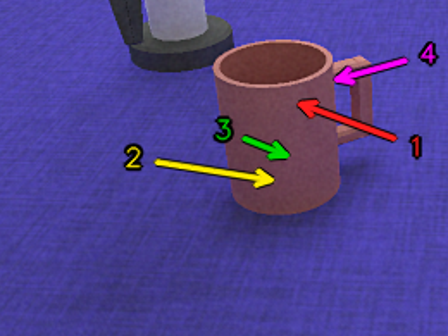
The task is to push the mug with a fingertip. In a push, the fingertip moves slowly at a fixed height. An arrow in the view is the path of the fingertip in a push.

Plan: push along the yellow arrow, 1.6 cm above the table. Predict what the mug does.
It slides, and turns counterclockwise by about 35° (seen from above).
